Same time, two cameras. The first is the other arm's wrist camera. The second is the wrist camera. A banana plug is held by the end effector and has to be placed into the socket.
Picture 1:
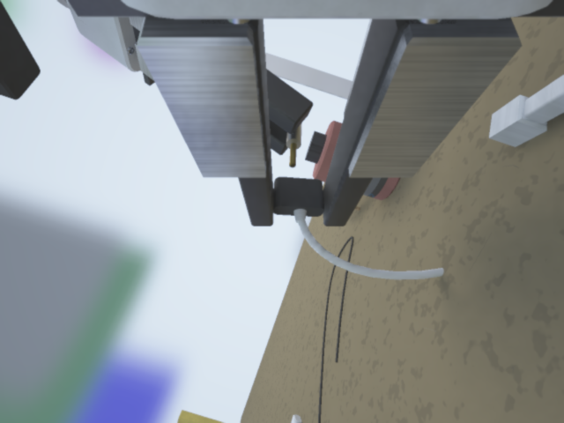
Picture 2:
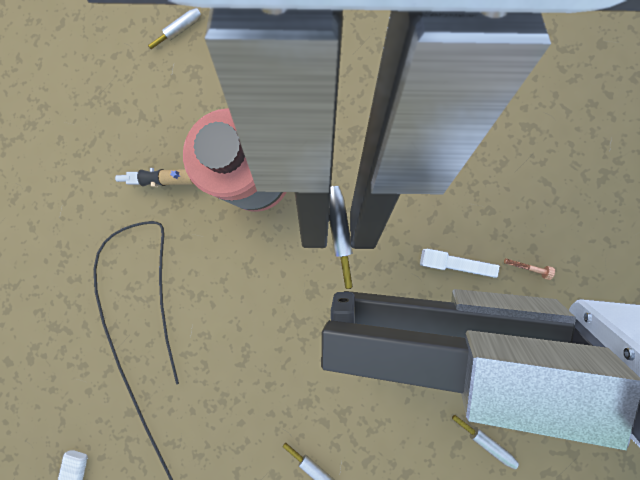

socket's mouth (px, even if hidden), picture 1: x=299, y=182
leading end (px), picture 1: x=292, y=166
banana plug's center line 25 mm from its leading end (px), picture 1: x=294, y=136
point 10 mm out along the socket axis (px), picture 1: x=298, y=167
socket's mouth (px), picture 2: x=343, y=300
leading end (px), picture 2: x=349, y=288
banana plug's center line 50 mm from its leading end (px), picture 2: x=334, y=192
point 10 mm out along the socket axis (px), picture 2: x=342, y=282
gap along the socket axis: 8.4 mm
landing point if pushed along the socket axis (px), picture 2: x=349, y=303
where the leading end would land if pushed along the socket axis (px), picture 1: x=292, y=178
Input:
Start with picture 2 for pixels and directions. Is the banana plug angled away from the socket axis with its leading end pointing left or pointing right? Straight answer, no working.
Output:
right
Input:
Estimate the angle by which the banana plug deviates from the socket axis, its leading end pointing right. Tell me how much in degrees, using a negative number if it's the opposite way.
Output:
7
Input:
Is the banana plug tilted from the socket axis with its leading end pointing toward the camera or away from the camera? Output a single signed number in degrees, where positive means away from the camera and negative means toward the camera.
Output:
-6
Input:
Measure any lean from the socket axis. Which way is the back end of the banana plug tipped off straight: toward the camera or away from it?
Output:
The back end is tipped away from the camera.
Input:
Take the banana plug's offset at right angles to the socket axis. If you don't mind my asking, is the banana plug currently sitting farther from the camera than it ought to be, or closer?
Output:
closer
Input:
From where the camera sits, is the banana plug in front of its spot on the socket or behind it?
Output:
in front
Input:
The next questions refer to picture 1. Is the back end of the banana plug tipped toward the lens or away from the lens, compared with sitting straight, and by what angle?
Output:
Away from the lens, 9°
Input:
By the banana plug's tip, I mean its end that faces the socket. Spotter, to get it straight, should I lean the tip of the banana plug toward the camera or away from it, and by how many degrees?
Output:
Away from the camera, 9°
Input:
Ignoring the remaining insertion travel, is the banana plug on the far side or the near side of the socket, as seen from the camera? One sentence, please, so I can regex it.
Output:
It is on the near side.
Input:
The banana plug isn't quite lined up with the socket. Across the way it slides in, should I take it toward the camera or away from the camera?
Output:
away
